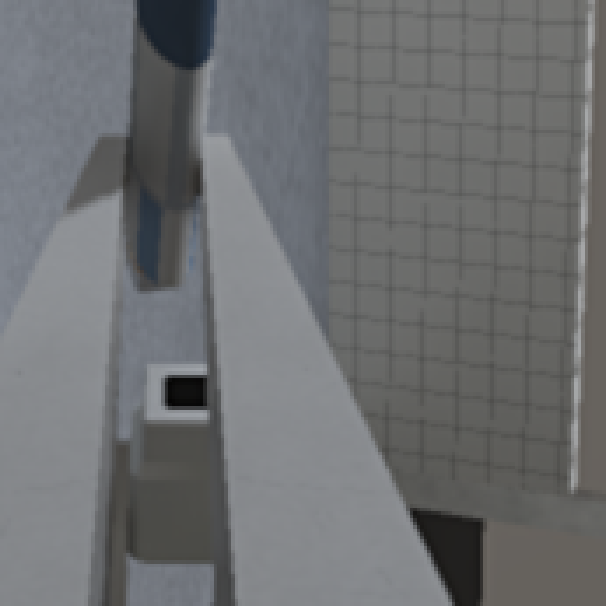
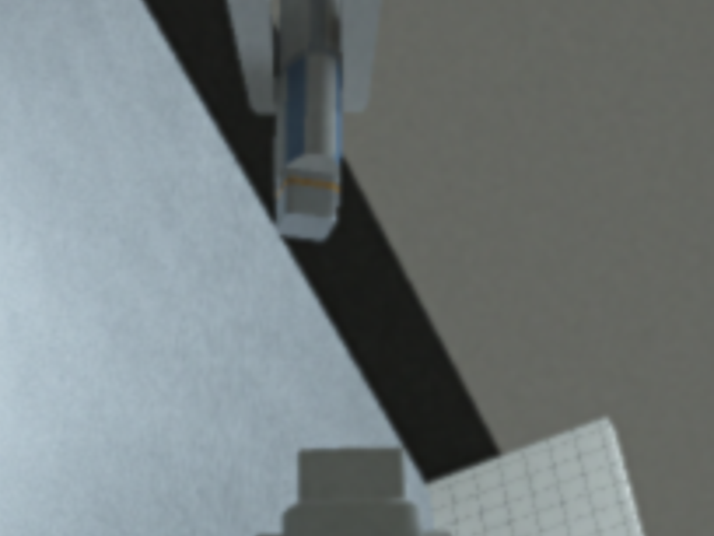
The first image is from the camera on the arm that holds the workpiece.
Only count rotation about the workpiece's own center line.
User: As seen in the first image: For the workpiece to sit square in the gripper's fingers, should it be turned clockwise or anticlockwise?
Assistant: clockwise
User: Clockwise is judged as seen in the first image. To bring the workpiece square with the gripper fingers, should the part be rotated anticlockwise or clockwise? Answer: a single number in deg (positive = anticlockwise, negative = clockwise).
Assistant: -14.9
